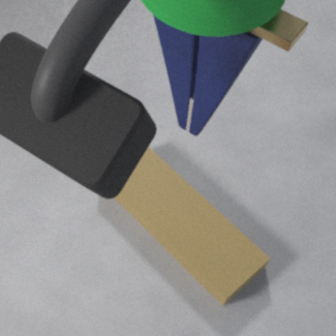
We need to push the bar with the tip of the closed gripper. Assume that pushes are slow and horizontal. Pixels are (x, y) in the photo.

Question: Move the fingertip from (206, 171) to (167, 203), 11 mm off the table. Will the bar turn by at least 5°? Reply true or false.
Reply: true
